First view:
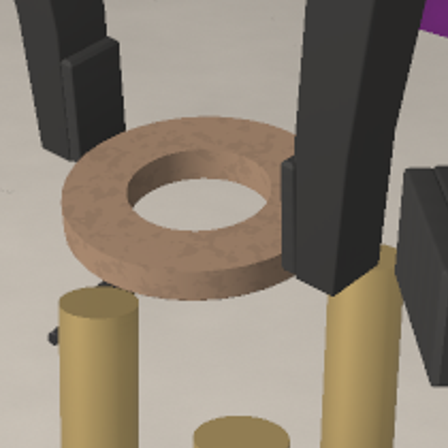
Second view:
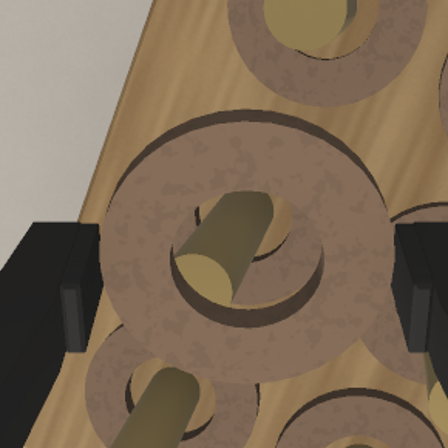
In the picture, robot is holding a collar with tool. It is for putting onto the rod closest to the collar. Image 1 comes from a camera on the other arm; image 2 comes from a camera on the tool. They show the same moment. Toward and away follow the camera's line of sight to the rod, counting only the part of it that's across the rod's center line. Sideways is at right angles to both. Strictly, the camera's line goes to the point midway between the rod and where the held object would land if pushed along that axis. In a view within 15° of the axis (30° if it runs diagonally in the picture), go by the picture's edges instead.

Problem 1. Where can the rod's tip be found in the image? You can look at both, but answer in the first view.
(98, 302)
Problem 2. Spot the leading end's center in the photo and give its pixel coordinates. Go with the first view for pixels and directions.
(200, 218)
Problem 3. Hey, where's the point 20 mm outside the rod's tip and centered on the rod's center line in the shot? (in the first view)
(97, 166)
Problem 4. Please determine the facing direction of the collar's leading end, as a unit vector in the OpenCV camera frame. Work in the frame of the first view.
[0.07, 0.81, 0.58]
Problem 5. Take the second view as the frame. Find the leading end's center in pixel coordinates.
(247, 244)
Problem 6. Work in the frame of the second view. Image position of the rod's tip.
(194, 291)
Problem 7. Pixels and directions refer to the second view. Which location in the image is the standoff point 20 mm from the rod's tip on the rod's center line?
(166, 335)
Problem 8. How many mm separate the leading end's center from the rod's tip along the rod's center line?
12.3 mm
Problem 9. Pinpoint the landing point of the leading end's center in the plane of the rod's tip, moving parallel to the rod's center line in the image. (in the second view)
(258, 224)
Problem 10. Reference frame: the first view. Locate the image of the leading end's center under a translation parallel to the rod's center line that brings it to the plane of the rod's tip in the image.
(198, 300)
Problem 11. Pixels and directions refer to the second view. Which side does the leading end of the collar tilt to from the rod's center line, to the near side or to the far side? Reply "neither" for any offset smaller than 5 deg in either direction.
Near side
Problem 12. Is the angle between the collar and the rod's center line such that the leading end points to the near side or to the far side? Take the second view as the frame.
Near side
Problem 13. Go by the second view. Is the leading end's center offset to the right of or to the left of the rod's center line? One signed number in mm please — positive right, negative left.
2.9
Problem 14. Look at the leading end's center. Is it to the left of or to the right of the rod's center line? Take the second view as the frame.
Right
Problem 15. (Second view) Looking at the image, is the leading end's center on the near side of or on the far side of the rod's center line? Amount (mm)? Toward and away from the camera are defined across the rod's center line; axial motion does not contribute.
Near side, 13.7 mm
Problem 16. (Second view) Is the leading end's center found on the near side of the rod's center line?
Yes
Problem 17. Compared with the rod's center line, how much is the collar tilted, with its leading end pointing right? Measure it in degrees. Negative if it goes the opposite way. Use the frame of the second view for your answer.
-13
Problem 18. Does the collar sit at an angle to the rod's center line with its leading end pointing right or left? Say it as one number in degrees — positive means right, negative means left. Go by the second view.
-13
